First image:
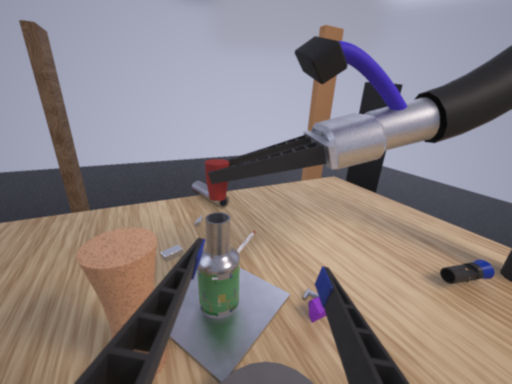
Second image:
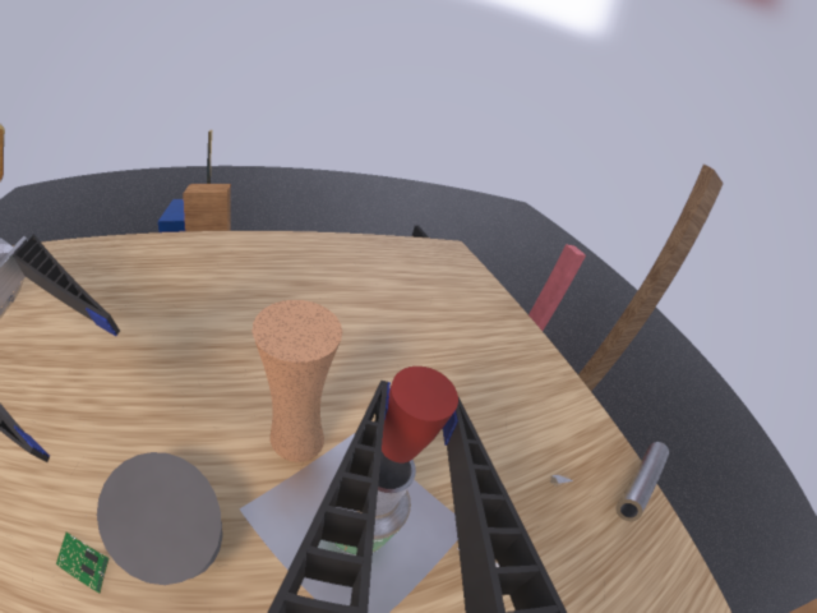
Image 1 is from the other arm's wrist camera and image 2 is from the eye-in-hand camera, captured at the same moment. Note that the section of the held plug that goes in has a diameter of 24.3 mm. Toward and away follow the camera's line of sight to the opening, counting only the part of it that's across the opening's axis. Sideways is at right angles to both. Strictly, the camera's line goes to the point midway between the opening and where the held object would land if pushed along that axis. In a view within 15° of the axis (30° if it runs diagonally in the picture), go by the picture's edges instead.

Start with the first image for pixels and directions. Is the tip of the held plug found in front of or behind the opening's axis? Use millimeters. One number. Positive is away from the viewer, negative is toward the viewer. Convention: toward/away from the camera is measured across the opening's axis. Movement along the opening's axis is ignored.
-0.1
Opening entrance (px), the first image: [217, 217]
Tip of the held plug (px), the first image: [217, 197]
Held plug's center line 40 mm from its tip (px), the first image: [217, 163]
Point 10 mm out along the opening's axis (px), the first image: [217, 210]
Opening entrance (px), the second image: [388, 467]
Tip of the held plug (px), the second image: [399, 445]
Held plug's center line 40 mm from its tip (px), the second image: [424, 394]
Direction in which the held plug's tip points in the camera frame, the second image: [-0.25, 0.78, 0.58]
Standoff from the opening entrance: 26.1 mm
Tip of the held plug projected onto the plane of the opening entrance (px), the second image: [388, 467]
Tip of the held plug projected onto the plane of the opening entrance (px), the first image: [218, 217]
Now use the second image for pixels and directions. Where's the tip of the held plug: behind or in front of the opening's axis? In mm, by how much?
In front, 0.1 mm
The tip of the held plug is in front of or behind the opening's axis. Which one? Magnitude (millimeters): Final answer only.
In front, 0.1 mm
